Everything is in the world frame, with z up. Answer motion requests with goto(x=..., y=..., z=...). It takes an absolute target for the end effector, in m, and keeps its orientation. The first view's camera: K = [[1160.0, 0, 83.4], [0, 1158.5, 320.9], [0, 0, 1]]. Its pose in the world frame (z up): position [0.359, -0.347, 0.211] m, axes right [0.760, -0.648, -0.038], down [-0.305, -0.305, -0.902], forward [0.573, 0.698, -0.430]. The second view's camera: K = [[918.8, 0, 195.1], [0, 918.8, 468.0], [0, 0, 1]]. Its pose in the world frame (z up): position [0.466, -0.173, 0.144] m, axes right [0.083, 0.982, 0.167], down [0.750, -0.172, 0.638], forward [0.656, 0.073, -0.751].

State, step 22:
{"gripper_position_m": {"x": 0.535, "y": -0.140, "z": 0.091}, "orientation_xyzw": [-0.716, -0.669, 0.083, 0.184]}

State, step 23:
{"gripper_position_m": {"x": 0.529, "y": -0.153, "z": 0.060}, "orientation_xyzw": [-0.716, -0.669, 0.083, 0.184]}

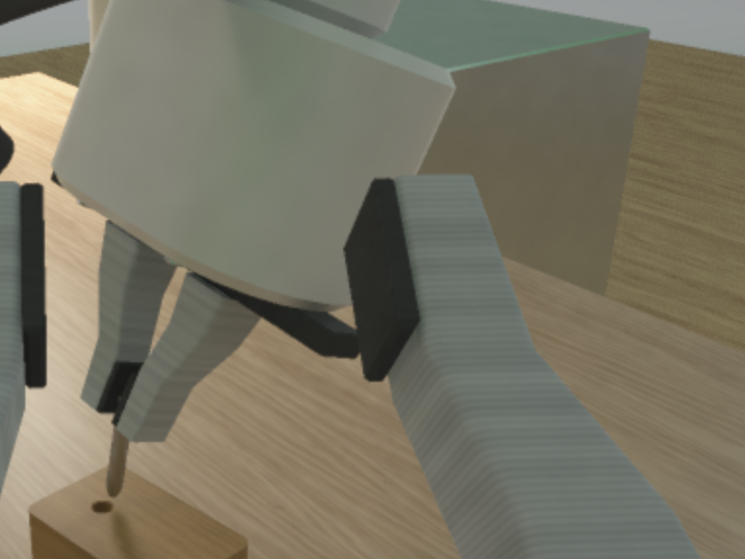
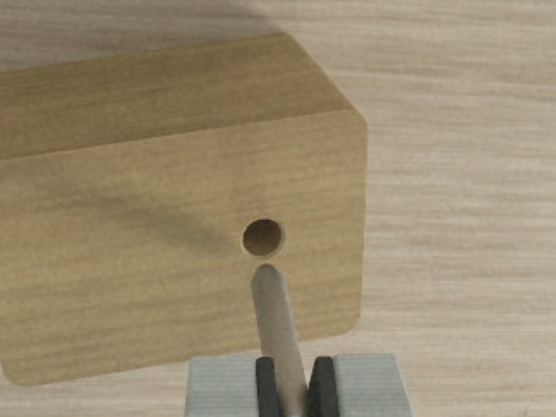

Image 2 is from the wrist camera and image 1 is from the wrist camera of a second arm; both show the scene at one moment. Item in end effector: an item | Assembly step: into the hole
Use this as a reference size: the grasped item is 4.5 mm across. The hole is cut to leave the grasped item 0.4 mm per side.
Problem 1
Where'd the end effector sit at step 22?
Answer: {"x": 0.535, "y": -0.140, "z": 0.091}
